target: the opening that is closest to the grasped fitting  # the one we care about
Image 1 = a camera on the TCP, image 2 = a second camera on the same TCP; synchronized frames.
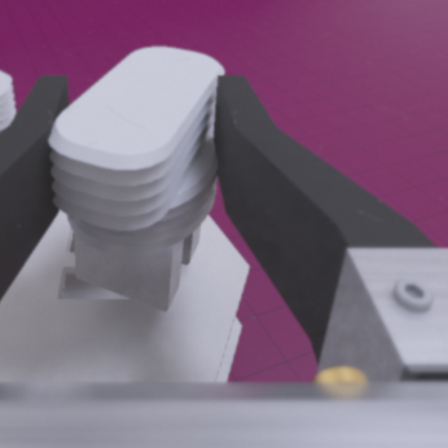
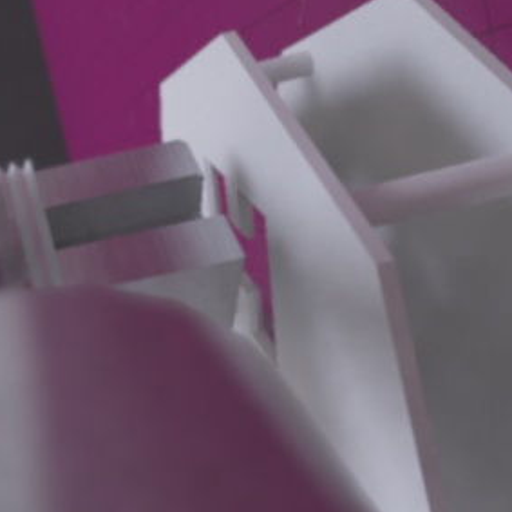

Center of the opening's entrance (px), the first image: (113, 259)
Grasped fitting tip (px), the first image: (140, 262)
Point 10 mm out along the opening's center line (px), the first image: (112, 233)
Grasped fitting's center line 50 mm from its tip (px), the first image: (146, 106)
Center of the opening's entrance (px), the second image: (238, 257)
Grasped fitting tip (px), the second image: (208, 247)
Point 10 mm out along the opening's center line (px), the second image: (182, 270)
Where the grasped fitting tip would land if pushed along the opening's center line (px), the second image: (252, 237)
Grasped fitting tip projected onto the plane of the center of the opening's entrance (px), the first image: (140, 280)
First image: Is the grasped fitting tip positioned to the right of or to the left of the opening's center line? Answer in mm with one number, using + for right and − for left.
+7.7
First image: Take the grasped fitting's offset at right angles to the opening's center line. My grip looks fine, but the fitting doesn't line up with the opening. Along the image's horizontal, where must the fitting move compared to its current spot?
To the left of it.
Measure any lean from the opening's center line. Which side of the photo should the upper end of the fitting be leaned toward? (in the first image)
The left.
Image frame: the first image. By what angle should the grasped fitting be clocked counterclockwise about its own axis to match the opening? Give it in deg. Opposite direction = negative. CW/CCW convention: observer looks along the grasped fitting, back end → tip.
+23.0
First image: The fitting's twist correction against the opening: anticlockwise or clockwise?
The twist correction is anticlockwise.
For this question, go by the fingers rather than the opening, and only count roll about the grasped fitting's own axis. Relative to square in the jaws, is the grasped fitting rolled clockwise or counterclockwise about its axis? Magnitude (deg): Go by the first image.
Clockwise, 23.0 degrees
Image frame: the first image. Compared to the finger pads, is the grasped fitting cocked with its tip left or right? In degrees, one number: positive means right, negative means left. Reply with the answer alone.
-1.9
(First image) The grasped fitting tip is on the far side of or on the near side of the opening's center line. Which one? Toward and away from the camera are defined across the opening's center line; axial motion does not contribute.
Near side
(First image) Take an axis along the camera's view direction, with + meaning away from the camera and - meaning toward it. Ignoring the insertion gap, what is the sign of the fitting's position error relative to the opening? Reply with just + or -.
-
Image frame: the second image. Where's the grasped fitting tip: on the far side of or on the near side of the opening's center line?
Near side
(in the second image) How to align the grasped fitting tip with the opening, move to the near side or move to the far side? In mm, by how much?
Far side, 11.2 mm
